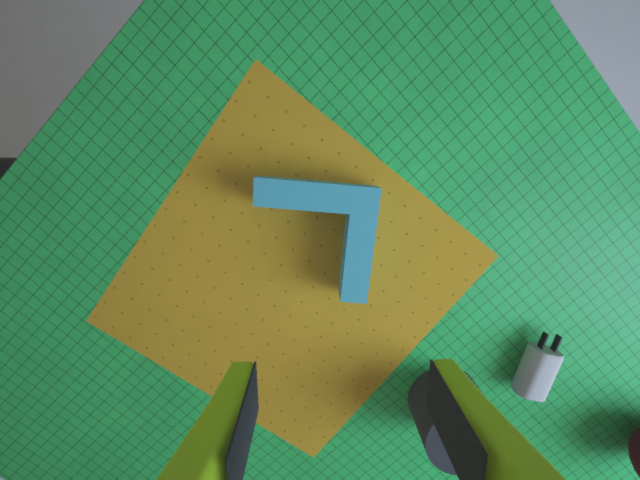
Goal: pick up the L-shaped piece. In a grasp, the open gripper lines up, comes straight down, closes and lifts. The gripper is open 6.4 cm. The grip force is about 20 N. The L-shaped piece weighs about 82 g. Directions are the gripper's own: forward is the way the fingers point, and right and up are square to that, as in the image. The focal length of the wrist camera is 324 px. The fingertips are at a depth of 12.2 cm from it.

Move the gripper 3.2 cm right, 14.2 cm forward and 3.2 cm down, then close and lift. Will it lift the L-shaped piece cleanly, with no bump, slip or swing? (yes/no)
yes

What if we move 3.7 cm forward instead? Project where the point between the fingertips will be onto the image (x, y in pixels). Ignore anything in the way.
(336, 333)

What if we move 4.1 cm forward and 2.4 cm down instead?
(335, 371)
